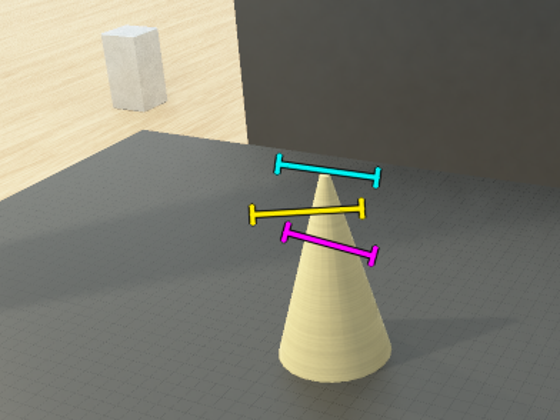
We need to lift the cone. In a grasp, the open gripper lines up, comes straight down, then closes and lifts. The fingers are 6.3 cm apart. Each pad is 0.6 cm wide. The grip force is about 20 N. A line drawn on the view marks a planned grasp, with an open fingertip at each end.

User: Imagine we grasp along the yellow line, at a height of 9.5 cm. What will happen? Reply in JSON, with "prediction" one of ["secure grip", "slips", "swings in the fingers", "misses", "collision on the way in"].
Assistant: {"prediction": "secure grip"}
